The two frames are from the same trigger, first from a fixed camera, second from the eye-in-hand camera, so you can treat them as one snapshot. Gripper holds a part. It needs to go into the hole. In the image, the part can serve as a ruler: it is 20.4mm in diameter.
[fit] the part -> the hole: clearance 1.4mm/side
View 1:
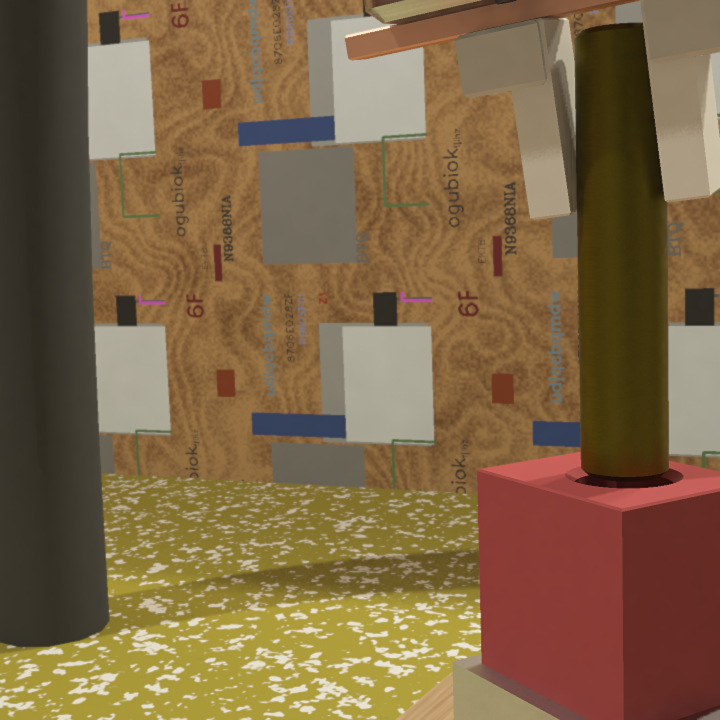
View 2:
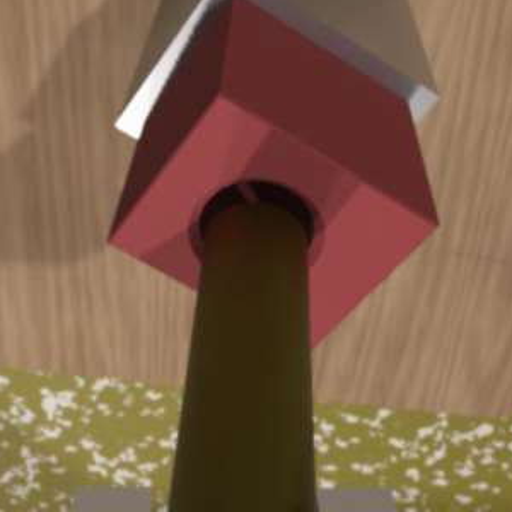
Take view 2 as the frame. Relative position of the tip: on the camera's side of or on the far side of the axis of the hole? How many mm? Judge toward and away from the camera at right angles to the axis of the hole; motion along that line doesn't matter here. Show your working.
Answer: View 2: tip at [255, 239], hole at [255, 234]
View 1: tip at [624, 473], hole at [623, 475]
Let g be the gap along the axis, d the offset away from view 2's camera, and s the offset to the right in view 2
s ≈ 0.1 mm
In view 2 it looks 1.0 mm out along the axis: 0.61 g + 0.79 d = 1.0
In view 1 it looks 0.4 mm out along the axis: 0.98 g + 0.21 d + 0.06 s = 0.4
Solving: g = 0.2 mm, d = 1.1 mm
Answer: Far side, 1.1 mm
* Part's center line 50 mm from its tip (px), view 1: [622, 261]
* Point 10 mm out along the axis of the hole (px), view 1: [623, 433]
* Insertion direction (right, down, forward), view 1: [0.04, 0.99, 0.12]
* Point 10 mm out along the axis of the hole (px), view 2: [254, 267]
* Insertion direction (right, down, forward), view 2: [0.10, -0.49, 0.86]
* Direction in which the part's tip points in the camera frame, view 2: [0.09, -0.49, 0.86]
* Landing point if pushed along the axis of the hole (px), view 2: [255, 239]
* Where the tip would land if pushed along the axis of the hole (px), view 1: [624, 474]
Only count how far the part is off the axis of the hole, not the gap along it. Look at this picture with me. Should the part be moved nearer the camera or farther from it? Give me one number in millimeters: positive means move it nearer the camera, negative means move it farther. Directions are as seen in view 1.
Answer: +1.1 mm
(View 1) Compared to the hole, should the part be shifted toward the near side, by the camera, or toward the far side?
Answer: Toward the near side, 1.1 mm.
